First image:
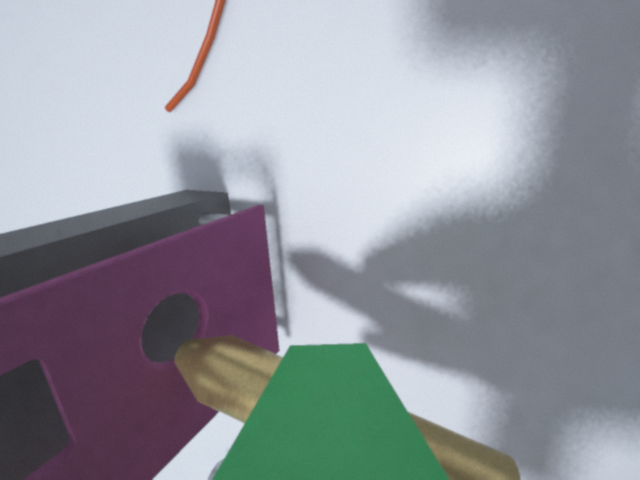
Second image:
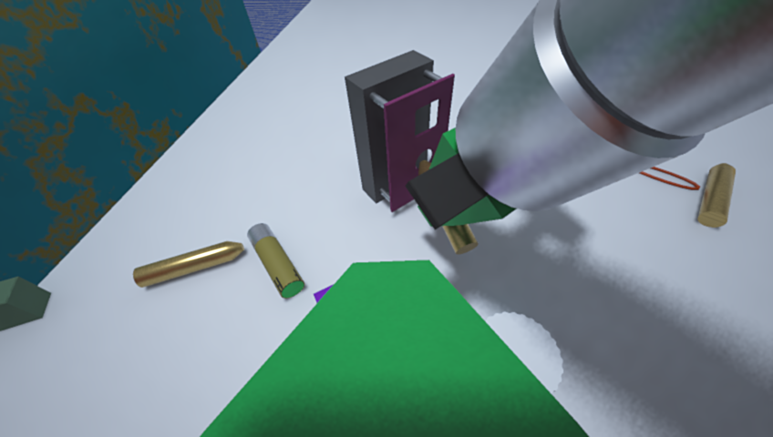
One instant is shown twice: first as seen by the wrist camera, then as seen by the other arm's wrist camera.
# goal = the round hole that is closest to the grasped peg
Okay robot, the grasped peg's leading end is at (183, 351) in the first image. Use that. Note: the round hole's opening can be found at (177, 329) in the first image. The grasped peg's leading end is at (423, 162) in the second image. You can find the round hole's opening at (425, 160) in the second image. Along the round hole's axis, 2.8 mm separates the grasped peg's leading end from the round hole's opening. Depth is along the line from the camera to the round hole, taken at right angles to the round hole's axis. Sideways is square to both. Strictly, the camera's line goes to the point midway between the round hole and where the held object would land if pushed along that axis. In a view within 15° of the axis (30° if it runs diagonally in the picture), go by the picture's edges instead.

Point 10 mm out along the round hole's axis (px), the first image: (206, 339)
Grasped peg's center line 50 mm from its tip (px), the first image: (380, 442)
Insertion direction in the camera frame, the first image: [-0.87, -0.12, 0.47]
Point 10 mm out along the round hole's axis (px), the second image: (433, 166)
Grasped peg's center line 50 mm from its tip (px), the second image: (450, 216)
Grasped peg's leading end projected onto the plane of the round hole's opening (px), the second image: (420, 161)
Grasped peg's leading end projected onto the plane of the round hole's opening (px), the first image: (175, 348)
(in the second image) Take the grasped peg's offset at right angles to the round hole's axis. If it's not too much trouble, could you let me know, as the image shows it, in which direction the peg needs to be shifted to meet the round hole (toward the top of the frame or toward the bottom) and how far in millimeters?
Toward the top of the frame, 2.6 mm
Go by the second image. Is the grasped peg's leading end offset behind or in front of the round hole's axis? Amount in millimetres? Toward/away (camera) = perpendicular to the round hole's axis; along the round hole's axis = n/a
In front, 4.2 mm
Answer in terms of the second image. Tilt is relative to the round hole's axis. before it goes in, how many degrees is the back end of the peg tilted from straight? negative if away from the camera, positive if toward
+2°
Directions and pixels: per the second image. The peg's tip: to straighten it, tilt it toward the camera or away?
Toward, by 2°.
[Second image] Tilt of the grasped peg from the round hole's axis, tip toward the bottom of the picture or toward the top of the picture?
Up
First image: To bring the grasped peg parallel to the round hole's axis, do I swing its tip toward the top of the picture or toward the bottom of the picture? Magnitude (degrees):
Down, 3°
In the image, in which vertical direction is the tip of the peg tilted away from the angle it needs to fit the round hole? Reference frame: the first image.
Up
